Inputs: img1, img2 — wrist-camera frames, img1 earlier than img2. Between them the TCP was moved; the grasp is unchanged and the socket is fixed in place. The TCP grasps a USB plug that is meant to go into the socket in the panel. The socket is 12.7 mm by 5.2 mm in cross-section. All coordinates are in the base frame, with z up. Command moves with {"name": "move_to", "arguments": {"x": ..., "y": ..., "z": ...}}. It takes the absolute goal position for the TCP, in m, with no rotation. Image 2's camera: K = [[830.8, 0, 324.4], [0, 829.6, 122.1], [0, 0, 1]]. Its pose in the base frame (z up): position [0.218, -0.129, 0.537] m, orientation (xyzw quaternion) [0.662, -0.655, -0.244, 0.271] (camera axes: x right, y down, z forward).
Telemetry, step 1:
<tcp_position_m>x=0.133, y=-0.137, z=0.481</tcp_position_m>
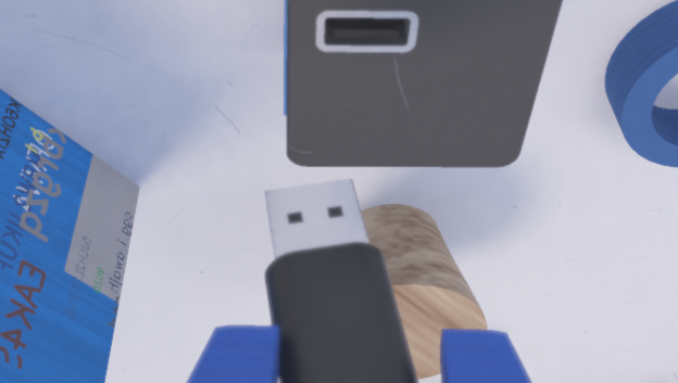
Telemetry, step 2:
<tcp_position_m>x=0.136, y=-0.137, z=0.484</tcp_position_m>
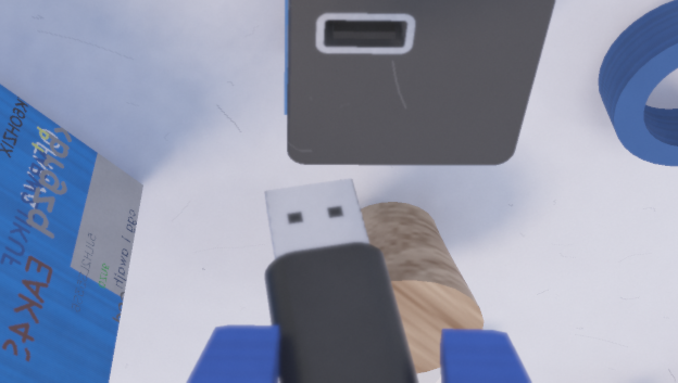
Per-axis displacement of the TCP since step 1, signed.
x=0.003, y=0.000, z=0.003
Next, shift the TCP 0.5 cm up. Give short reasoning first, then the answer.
Now at x=0.136, y=-0.137, z=0.484
Move by x=0.000, y=0.000, z=0.005
x: 0.136 + 0.000 = 0.136
y: -0.137 + 0.000 = -0.137
z: 0.484 + 0.005 = 0.489
Answer: {"name": "move_to", "arguments": {"x": 0.136, "y": -0.137, "z": 0.489}}
